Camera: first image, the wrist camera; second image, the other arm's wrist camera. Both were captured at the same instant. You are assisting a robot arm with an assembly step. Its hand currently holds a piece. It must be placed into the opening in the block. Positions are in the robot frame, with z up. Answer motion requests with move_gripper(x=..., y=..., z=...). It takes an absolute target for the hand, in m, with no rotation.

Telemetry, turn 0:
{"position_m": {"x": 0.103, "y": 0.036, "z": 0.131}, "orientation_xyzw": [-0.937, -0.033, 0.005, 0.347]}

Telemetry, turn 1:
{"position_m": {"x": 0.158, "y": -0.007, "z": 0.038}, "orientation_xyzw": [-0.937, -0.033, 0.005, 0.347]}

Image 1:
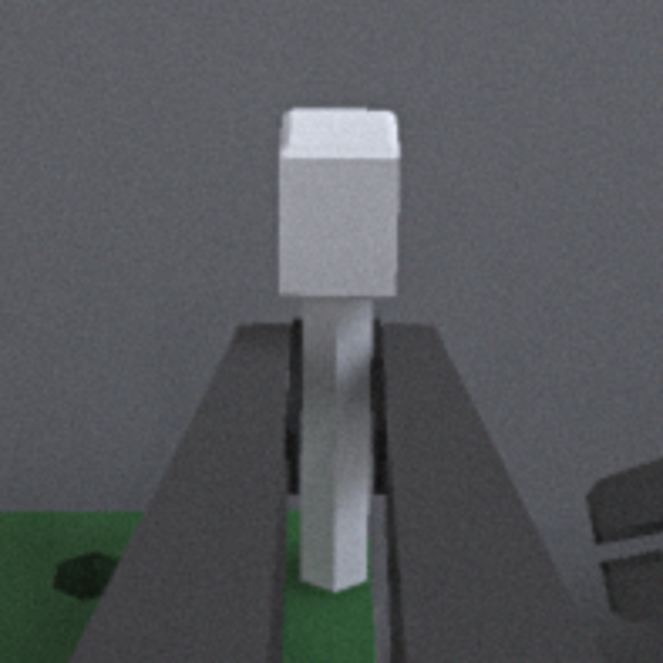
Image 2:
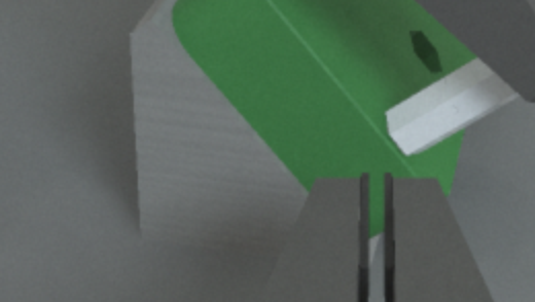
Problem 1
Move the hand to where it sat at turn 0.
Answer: move_gripper(x=0.103, y=0.036, z=0.131)

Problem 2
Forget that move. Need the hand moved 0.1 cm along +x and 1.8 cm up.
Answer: move_gripper(x=0.159, y=-0.007, z=0.056)
